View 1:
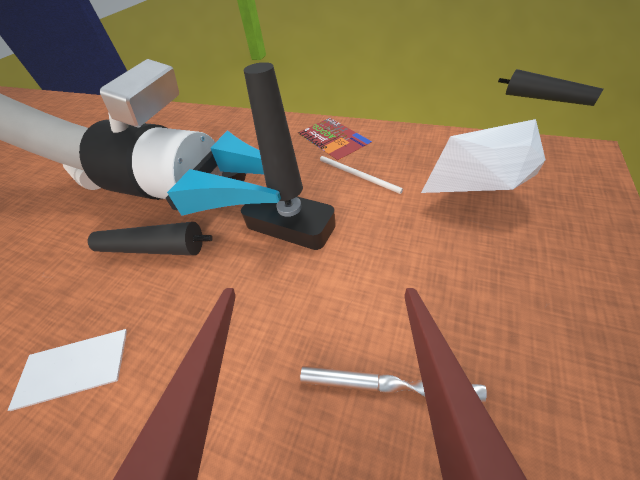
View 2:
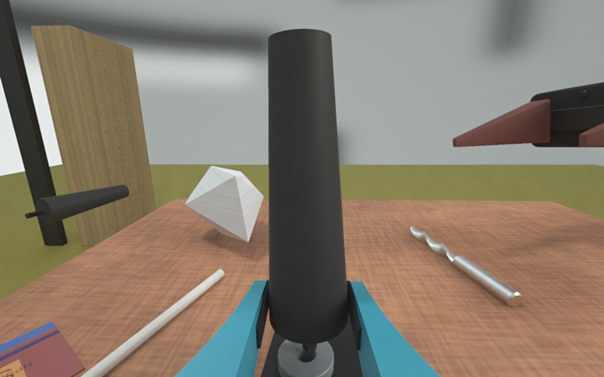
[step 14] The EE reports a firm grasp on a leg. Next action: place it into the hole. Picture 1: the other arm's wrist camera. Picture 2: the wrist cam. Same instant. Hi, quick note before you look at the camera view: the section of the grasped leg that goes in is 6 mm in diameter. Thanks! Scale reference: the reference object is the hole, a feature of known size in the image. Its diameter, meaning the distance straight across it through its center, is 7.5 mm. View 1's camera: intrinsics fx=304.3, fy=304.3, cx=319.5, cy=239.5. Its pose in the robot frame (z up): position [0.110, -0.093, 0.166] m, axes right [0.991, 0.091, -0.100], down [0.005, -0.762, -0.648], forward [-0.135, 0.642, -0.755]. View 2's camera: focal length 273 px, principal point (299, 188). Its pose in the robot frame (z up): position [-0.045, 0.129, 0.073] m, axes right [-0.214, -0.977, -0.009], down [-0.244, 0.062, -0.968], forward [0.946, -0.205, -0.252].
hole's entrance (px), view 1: (288, 203)
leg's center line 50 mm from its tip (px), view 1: (277, 155)
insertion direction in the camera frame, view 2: [0.01, 0.97, 0.25]
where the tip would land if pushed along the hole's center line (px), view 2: (309, 351)
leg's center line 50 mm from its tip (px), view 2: (306, 232)

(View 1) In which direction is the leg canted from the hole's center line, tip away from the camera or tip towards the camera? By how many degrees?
towards, 1 deg
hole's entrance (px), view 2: (305, 353)
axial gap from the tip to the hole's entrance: 2.4 mm

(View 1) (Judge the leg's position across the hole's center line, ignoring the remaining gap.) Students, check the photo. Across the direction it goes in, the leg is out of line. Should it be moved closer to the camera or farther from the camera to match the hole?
Farther

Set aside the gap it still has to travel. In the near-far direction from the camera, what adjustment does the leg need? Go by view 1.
Move it farther from the camera.
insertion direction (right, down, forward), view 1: [0.10, 0.65, 0.75]
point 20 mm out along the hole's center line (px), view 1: (284, 186)
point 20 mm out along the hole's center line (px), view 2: (305, 310)
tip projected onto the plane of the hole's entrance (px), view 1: (288, 205)

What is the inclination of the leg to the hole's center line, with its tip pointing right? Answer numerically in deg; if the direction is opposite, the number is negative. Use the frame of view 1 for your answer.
-1
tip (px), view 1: (288, 203)
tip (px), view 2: (309, 346)
